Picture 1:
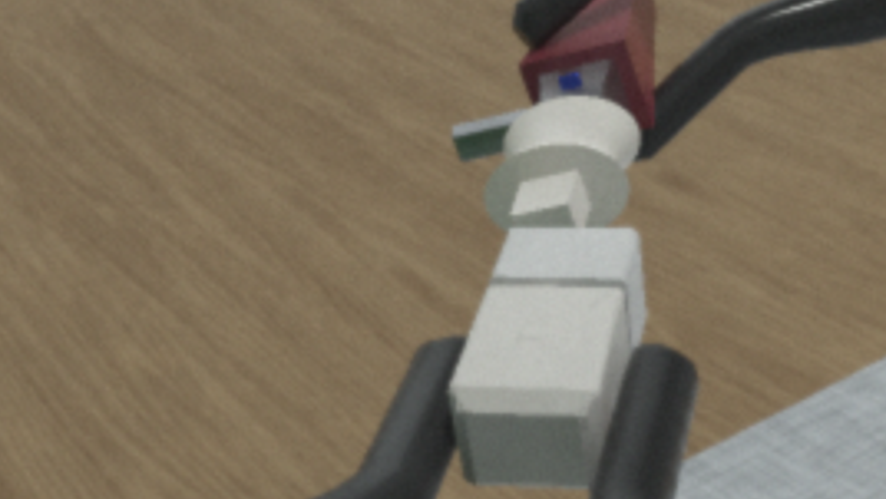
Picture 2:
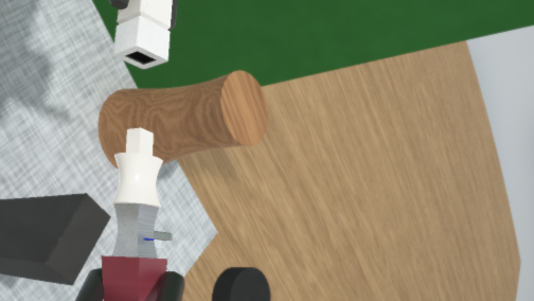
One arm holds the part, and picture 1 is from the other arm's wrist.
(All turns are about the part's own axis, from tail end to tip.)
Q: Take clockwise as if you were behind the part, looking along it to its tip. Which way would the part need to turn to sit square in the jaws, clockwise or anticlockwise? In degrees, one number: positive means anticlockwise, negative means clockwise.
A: -21
